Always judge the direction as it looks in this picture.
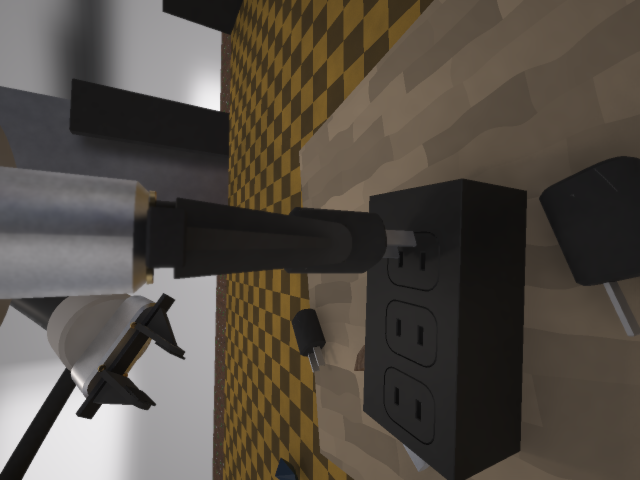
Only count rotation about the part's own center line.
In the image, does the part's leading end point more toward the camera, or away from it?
away

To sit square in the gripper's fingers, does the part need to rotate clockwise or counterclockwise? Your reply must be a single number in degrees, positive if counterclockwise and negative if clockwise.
-24.8

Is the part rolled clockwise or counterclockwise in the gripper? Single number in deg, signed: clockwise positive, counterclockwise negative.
-24.8
